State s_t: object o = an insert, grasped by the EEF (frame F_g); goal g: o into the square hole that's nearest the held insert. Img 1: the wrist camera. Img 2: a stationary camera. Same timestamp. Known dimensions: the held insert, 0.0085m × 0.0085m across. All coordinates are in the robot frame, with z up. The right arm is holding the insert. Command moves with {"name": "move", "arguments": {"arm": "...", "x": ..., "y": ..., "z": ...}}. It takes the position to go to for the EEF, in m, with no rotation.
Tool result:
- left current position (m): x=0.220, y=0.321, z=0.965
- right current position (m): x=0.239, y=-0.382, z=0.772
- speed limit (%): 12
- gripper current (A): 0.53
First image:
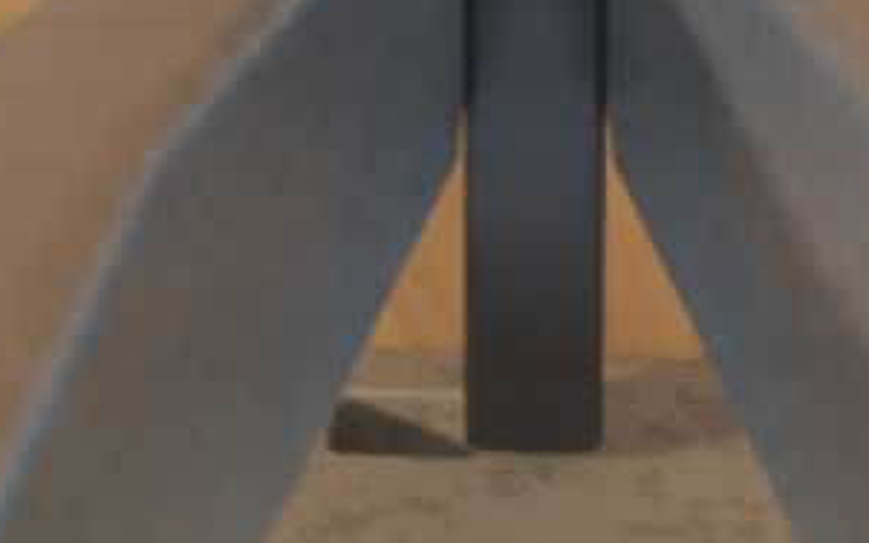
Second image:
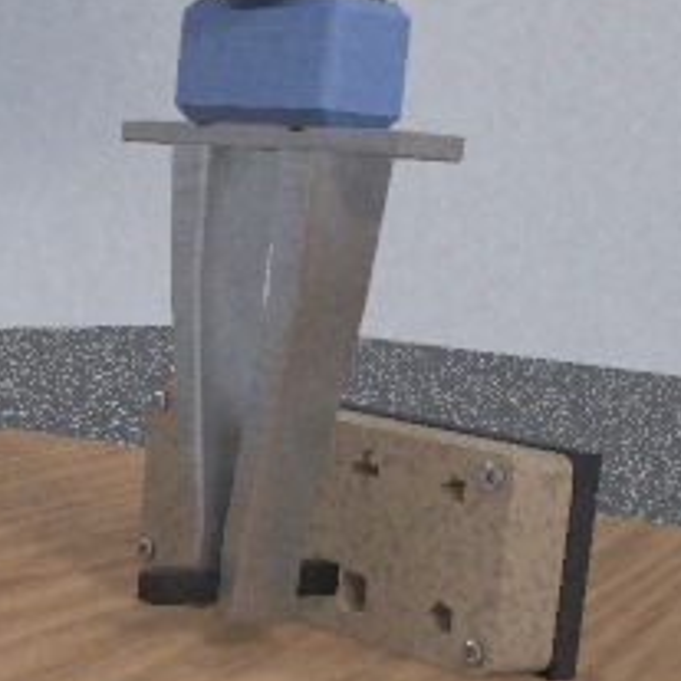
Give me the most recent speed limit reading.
12%
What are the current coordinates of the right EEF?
x=0.239, y=-0.382, z=0.772
